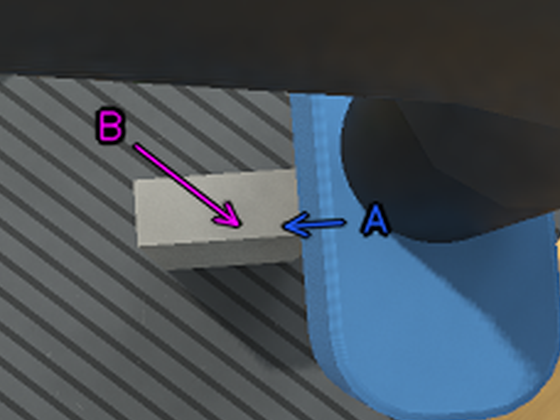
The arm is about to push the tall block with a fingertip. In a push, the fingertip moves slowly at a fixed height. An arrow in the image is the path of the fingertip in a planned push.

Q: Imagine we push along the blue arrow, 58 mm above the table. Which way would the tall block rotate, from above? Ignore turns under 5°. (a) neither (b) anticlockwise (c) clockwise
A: a
